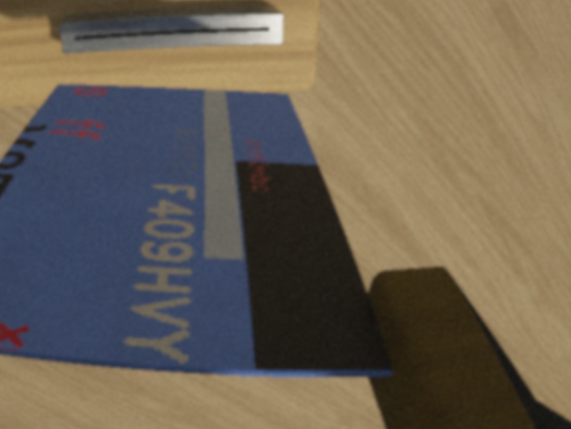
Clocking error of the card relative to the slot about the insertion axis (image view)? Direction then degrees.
CW 3 deg

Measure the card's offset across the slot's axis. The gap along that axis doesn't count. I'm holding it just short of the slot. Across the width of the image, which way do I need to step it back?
To the right.

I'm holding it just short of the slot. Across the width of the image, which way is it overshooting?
To the left.

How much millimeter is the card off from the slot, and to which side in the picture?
3 mm to the left

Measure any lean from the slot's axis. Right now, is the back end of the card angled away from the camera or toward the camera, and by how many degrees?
Toward the camera, 4 degrees

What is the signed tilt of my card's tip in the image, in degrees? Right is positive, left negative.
5°

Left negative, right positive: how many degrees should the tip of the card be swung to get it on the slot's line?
-5°

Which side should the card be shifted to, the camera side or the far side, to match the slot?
The camera side, 5 mm.

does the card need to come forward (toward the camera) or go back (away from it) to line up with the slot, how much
forward, 5 mm
